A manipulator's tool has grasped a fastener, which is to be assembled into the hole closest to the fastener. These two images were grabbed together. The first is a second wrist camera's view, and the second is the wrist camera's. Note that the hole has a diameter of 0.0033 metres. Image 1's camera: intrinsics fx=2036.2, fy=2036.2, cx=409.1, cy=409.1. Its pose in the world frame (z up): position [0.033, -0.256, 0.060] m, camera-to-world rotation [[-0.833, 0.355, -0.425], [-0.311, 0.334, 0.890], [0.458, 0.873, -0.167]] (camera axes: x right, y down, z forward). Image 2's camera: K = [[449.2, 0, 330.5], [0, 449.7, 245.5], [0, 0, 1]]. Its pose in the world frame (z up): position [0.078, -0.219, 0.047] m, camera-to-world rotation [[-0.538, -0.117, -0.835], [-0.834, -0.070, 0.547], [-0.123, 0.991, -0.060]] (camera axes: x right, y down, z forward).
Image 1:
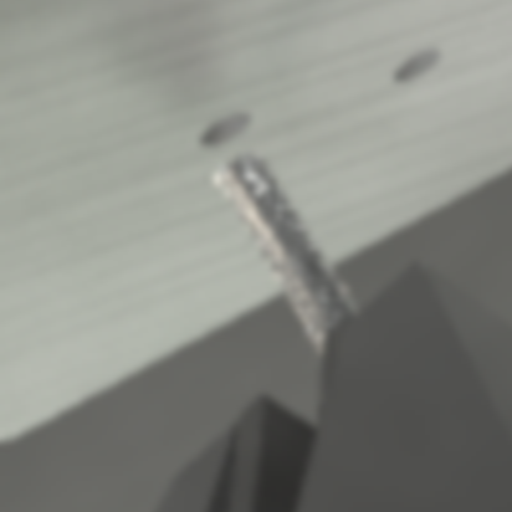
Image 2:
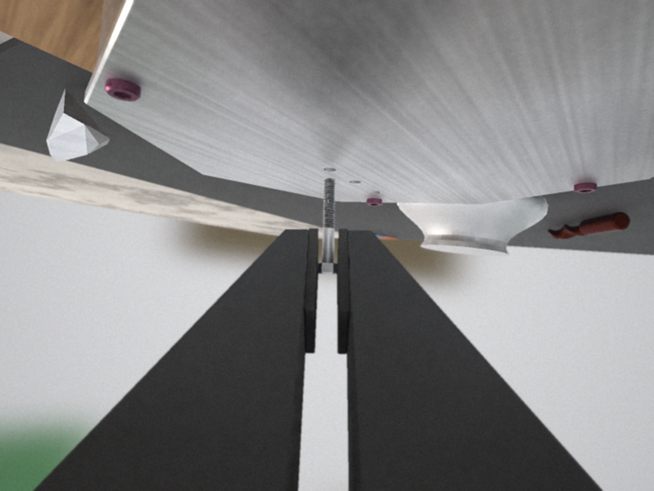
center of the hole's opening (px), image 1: (225,129)
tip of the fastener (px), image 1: (239,166)
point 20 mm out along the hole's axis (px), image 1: (395,427)
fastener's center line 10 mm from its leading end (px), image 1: (327,311)
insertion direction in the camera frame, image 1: [-0.48, -0.84, 0.24]
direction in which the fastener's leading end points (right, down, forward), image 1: [-0.51, -0.82, 0.26]
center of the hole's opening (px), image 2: (330,169)
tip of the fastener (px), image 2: (329,179)
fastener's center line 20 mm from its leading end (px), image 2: (328,259)
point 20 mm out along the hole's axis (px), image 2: (325,248)
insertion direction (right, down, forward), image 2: [0.05, -0.99, 0.10]
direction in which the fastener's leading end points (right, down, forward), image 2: [0.02, -0.99, 0.10]
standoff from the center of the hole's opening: 3 mm
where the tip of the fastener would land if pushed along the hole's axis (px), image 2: (330,168)
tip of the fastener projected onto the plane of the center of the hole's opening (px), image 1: (217,129)

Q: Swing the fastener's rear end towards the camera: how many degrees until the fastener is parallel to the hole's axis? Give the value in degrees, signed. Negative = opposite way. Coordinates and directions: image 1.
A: -1.0

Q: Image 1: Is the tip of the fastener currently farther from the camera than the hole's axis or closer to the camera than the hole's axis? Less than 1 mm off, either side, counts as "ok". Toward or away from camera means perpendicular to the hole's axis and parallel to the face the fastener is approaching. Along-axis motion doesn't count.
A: ok

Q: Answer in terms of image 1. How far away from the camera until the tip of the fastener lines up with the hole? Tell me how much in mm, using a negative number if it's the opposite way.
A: 1
